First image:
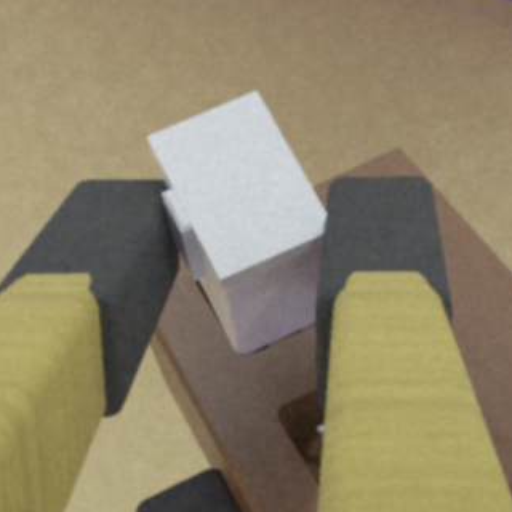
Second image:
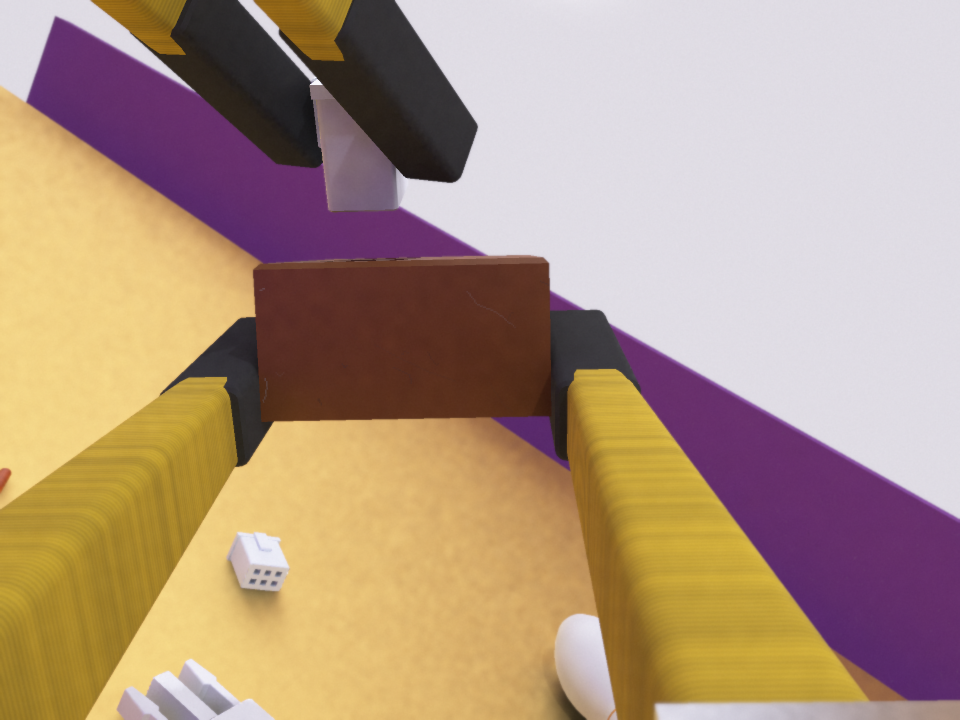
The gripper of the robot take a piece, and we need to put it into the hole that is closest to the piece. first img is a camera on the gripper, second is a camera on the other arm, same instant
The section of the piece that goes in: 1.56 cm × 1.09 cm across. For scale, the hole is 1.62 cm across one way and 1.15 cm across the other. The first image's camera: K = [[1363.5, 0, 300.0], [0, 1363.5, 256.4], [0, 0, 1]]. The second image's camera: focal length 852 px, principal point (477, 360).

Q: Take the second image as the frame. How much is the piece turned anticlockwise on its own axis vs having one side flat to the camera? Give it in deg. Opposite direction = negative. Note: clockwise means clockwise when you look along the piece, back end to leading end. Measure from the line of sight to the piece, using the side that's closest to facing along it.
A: -10

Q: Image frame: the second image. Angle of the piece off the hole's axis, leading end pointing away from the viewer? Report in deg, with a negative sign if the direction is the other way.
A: +19

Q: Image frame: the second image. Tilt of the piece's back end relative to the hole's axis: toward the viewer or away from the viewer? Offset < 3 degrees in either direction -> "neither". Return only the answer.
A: Toward

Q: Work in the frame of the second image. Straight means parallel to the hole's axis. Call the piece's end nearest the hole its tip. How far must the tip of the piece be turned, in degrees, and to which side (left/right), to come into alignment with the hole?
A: 3 degrees, left

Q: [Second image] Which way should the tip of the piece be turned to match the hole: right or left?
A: Left

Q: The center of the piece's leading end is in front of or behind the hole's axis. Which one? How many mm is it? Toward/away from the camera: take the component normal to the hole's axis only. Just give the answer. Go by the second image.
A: In front, 7 mm

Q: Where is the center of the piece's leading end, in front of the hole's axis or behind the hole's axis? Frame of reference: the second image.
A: In front

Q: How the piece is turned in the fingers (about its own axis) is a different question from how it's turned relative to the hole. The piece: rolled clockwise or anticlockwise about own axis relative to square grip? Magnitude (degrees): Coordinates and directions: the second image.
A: Anticlockwise, 27 degrees
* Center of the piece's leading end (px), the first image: (255, 276)
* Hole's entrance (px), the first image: (260, 293)
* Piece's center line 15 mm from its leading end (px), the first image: (242, 203)
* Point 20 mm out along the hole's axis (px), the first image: (219, 161)
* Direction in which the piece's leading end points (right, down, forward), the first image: [0.05, 0.48, 0.88]
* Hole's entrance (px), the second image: (387, 258)
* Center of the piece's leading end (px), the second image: (370, 197)
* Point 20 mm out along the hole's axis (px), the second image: (382, 138)
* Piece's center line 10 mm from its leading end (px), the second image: (364, 135)
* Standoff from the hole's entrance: 10 mm
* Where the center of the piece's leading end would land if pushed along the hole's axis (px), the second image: (372, 259)
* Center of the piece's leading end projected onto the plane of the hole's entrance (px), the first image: (274, 338)

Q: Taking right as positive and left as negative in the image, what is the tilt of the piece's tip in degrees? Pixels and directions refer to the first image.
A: -3°

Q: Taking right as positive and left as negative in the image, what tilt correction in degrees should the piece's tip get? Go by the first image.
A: 3°
